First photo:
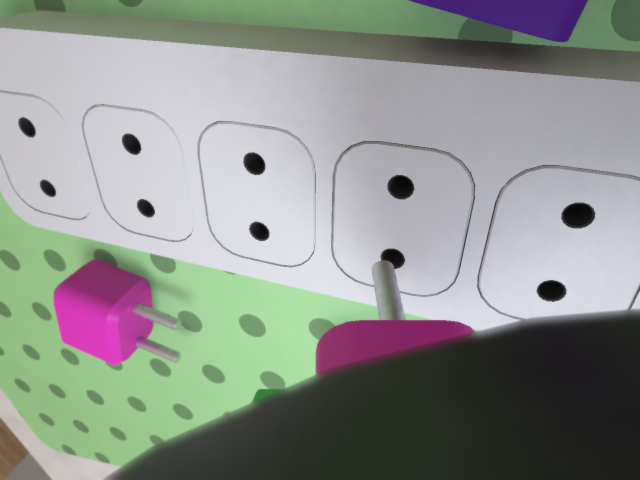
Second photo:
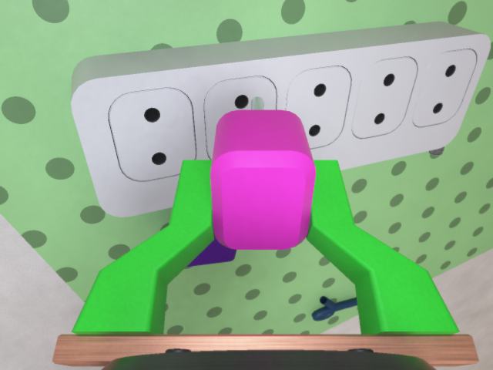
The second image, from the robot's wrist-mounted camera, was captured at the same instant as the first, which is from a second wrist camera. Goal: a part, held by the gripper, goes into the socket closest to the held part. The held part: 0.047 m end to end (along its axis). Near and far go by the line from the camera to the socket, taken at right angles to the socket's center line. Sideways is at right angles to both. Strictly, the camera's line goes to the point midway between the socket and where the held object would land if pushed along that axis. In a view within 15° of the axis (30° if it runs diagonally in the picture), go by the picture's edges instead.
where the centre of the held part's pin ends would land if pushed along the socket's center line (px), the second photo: (239, 105)
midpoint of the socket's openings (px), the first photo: (396, 224)
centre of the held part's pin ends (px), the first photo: (378, 304)
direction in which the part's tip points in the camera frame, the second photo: [0.00, -0.59, 0.81]

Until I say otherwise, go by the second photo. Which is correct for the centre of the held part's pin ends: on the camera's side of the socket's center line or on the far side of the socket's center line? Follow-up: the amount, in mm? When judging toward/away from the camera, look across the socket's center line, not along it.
7.2 mm to the camera's side

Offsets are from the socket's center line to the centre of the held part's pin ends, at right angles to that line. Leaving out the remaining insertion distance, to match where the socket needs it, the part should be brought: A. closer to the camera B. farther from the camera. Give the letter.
B

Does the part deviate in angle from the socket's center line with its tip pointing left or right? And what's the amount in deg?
16° right

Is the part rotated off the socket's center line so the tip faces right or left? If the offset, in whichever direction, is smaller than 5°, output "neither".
right
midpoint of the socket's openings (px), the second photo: (241, 123)
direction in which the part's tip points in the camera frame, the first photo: [0.00, -0.56, 0.83]
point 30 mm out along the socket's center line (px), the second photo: (270, 161)
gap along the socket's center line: 19.0 mm
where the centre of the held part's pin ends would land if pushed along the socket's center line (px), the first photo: (397, 254)

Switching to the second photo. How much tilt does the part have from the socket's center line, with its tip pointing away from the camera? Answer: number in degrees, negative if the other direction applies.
12
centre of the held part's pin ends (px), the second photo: (256, 127)
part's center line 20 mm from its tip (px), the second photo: (258, 156)
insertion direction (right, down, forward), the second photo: [-0.34, -0.56, 0.76]

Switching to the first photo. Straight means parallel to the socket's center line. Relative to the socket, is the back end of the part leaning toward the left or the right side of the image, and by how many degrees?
Toward the right side, 20 degrees

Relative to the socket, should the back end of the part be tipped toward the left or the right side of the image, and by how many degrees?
Toward the left side, 20 degrees
